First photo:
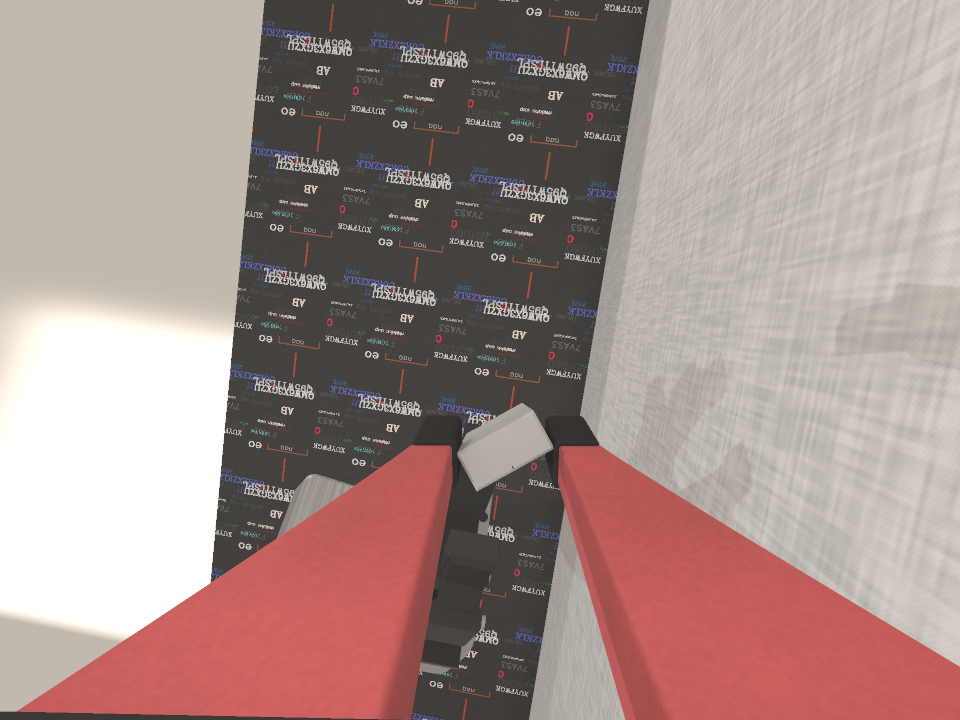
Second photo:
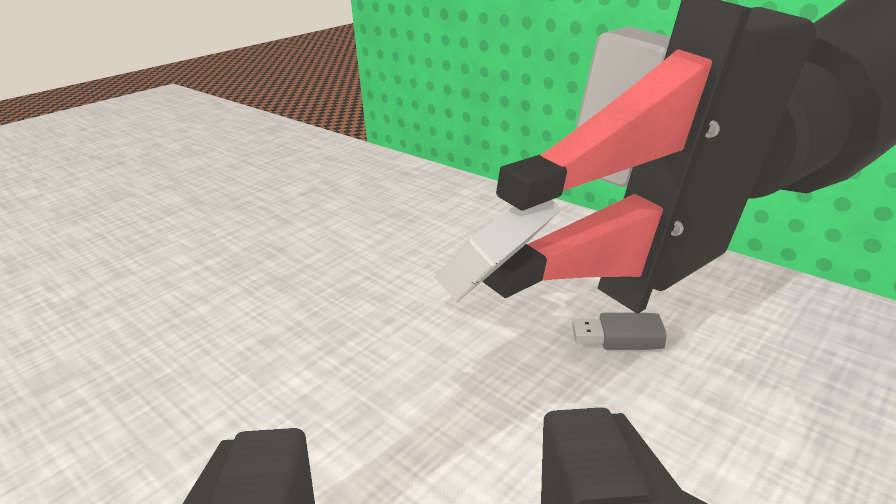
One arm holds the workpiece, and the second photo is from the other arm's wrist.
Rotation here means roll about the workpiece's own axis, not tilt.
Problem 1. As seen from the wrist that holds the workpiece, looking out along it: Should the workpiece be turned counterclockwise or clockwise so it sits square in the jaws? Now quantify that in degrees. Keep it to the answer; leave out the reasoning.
clockwise, 29°
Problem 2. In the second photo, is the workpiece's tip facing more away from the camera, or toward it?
toward
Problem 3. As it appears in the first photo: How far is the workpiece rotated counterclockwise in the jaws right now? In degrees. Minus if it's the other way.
29
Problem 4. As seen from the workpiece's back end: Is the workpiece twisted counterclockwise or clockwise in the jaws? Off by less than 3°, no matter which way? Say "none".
counterclockwise
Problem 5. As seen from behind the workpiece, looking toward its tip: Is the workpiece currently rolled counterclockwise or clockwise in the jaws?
counterclockwise
